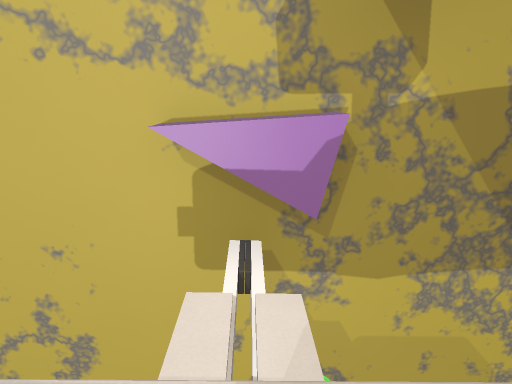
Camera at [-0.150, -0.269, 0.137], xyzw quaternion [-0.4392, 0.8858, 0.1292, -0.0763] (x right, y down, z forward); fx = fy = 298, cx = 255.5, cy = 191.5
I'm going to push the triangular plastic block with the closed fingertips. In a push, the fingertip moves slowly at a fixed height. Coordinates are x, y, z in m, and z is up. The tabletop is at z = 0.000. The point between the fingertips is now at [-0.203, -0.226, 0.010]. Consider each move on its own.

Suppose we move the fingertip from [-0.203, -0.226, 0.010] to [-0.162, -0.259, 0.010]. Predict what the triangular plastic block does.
It slides, and turns clockwise by about 20° (seen from above).

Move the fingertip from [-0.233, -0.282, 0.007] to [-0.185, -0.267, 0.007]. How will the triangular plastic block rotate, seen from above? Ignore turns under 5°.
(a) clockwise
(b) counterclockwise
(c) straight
c

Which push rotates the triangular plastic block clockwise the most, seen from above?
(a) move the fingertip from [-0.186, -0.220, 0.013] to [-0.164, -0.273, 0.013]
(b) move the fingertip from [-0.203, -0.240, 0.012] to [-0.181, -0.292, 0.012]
(a)

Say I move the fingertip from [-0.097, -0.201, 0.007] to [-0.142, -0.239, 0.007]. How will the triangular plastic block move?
It slides along with almost no turn.

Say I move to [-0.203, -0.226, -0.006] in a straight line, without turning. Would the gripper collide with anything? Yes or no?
Yes

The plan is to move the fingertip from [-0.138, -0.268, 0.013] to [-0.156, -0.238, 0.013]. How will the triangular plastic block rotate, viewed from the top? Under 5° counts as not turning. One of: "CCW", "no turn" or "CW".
CCW

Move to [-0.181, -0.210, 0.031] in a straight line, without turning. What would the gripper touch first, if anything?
Nothing

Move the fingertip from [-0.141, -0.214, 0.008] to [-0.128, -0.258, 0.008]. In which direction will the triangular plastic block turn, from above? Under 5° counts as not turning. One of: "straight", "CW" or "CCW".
CW

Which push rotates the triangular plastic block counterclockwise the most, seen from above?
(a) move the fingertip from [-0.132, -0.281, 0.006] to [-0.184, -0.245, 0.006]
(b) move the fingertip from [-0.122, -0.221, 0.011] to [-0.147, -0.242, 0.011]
(a)
